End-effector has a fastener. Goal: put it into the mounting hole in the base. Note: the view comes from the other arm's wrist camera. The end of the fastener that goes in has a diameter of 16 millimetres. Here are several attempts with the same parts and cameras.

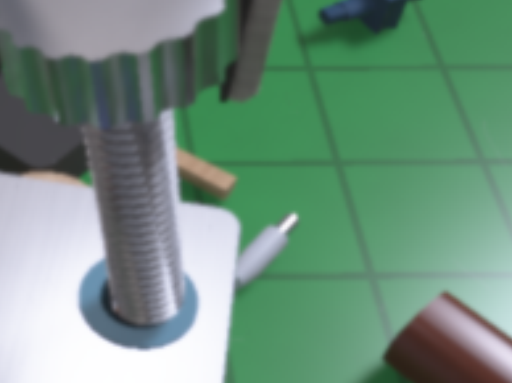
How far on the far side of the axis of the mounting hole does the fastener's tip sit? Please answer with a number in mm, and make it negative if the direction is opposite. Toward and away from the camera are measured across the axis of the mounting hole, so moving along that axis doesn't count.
-2

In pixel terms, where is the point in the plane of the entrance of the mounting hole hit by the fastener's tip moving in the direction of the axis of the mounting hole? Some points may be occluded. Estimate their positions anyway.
(147, 305)

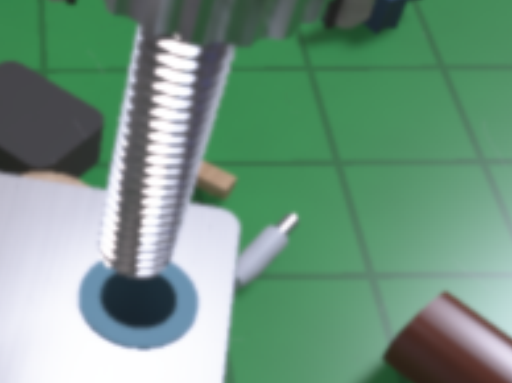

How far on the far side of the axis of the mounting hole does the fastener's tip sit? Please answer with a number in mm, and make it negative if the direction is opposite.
-1

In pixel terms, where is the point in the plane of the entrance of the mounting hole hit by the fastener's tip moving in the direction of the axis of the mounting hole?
(126, 299)
